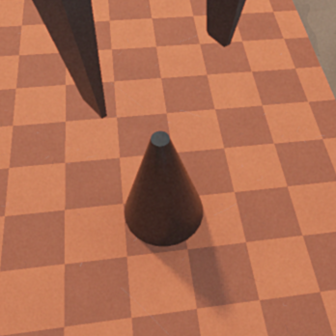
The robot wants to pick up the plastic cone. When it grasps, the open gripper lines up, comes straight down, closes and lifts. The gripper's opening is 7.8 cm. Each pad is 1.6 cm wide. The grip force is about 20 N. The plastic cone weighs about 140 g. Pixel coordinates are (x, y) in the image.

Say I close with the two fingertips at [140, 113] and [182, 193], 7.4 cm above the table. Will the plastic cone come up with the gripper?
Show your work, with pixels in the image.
Way in: clear.
The fingers overlap it by 2.4 cm from their tips.
Width at the pads: 2.6 cm
Once gripped, the pads press on it about 15° from head-on.
Weight: about 140 g
Center of mass: [163, 193], 0.2 cm horizontally from the middle of where it's gripped
The pads can hold that.
Answer: Yes
